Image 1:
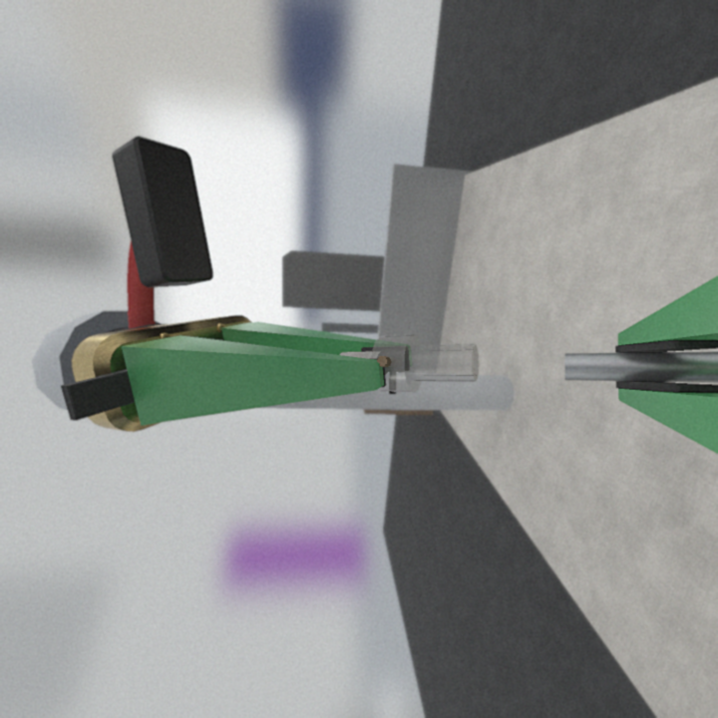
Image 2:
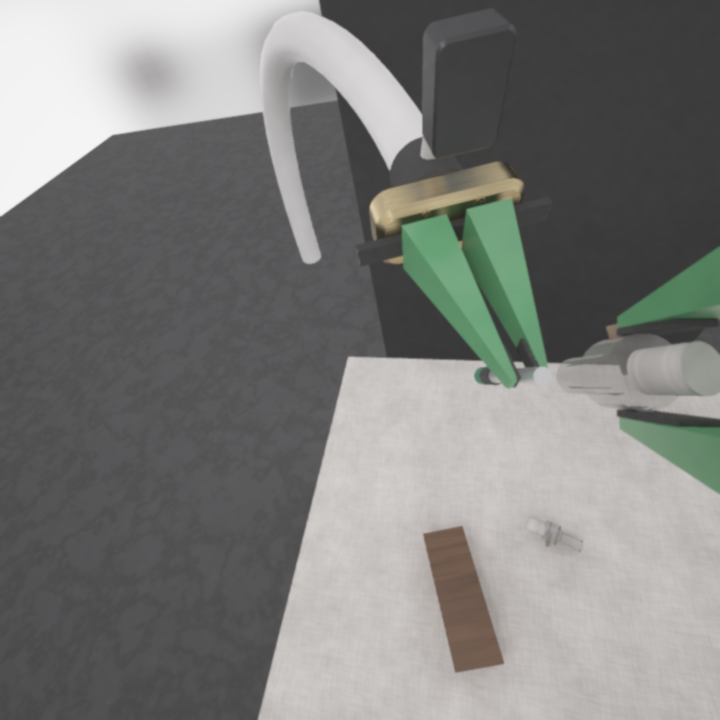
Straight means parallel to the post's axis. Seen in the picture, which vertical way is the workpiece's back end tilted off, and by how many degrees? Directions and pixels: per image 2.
Up, 2°
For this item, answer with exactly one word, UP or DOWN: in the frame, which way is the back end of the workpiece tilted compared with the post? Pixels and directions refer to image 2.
UP
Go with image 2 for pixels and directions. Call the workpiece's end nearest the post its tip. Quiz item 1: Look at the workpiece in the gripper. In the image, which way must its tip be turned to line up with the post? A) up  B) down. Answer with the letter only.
A
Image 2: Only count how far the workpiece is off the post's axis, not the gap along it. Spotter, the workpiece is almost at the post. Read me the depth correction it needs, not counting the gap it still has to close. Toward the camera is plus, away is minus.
-1.4 mm
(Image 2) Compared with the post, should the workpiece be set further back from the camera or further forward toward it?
Further back
